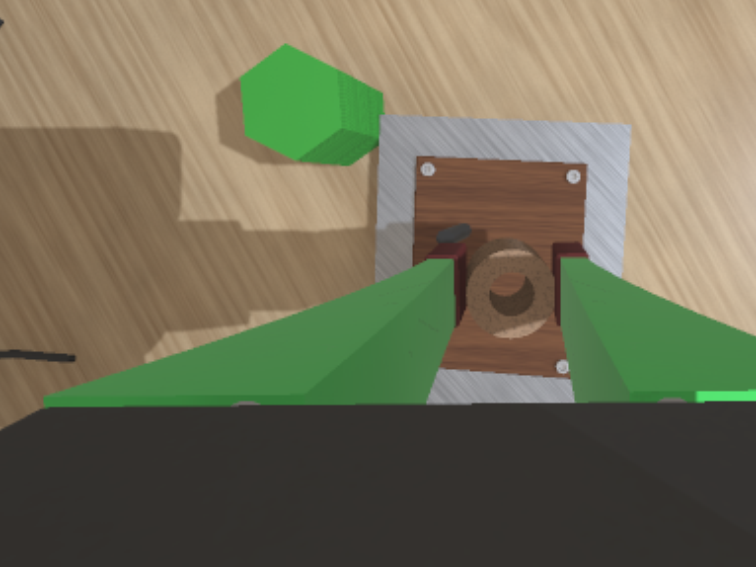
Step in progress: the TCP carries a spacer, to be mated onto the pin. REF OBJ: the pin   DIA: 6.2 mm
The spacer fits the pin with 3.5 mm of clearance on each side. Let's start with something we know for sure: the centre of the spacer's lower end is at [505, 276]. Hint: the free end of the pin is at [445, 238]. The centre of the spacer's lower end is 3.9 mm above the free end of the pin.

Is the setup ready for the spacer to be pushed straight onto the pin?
No. Tilt the spacer's rear end 12 degrees left and 3 degrees toward the top of the picture, pivoting on its leading end. Move the spacer 21.4 mm left and 12.1 mm toward the top of the picture. Then push it straight on.
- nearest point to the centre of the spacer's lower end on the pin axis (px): [442, 239]
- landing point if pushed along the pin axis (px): [506, 274]
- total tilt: 12 degrees
